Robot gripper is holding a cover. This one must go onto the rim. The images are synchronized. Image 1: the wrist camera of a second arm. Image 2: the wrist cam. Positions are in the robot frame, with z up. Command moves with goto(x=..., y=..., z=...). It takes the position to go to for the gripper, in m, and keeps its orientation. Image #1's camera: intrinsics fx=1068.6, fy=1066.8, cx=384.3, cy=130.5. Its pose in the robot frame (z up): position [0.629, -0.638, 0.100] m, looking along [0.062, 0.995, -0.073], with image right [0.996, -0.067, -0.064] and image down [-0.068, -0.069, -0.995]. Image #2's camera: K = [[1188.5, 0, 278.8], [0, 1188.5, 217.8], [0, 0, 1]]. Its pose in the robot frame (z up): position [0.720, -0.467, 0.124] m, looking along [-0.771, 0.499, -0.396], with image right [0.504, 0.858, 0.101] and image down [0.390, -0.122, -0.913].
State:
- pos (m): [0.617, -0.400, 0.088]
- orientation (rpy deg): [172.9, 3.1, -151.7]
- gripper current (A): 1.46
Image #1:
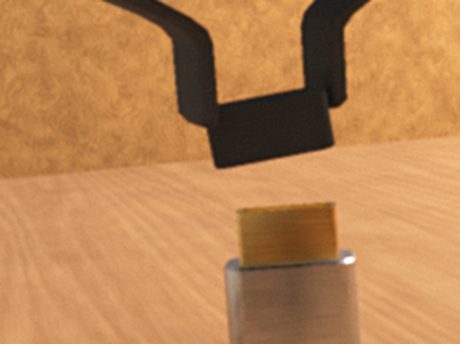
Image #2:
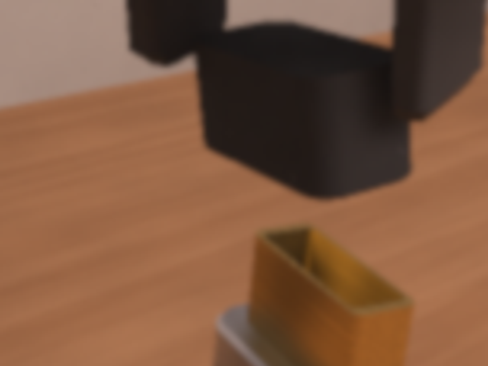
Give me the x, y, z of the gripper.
[0.617, -0.400, 0.088]

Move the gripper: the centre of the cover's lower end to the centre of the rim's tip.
goto(x=0.618, y=-0.395, z=0.075)

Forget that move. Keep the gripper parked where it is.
goto(x=0.617, y=-0.400, z=0.088)
